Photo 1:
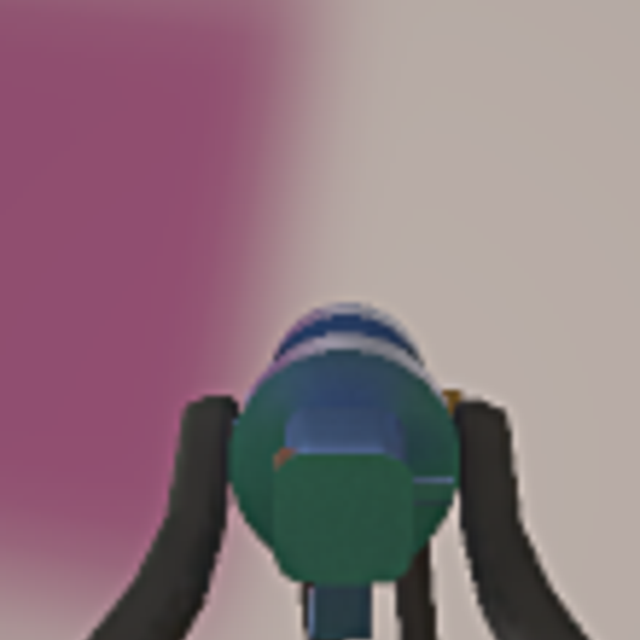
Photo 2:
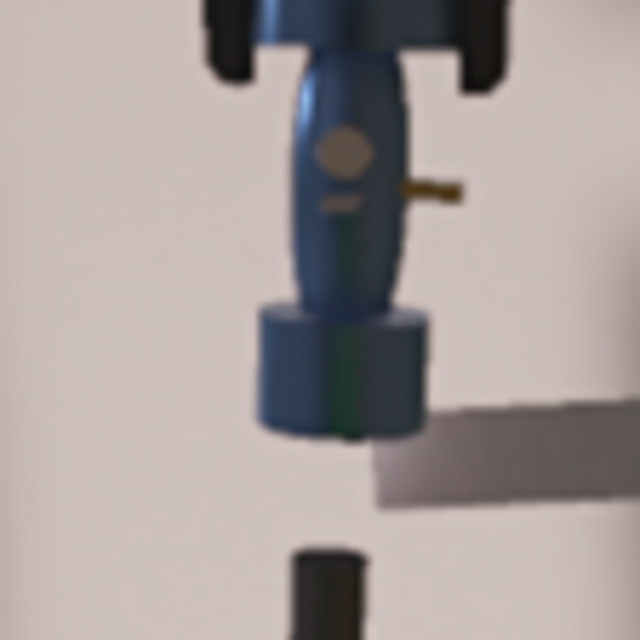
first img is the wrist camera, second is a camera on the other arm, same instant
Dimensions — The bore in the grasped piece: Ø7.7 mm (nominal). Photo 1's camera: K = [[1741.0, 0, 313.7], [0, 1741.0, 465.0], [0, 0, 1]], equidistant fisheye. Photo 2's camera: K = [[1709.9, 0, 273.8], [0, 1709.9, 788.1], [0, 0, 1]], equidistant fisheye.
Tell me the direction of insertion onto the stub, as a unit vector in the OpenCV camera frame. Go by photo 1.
[0.02, -0.20, 0.98]
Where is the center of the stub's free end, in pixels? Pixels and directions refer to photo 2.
[330, 556]
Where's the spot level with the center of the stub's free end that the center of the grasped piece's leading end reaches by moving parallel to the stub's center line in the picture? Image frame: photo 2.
[337, 492]
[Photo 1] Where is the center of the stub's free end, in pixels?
[360, 558]
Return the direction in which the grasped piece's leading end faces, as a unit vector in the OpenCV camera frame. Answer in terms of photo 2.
[-0.03, 0.91, 0.42]
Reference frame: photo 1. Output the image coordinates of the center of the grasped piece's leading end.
[347, 379]
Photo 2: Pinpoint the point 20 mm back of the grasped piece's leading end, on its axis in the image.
[348, 226]
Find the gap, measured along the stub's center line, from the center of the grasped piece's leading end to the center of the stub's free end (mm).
7.0
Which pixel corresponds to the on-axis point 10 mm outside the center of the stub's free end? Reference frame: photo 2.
[334, 446]
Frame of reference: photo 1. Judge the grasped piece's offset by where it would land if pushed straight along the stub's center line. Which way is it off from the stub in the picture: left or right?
Left
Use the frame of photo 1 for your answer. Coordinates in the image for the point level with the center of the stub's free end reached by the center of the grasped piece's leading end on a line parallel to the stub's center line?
[347, 370]
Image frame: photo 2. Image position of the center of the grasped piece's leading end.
[340, 425]
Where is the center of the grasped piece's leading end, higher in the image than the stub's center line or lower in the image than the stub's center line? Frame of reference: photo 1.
higher
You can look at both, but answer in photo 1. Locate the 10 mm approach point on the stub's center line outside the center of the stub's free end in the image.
[360, 581]
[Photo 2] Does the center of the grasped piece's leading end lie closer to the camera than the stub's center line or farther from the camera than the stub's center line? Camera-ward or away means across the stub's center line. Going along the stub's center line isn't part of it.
farther
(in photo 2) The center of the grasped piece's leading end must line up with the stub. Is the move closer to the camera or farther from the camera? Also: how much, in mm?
22.2 mm closer
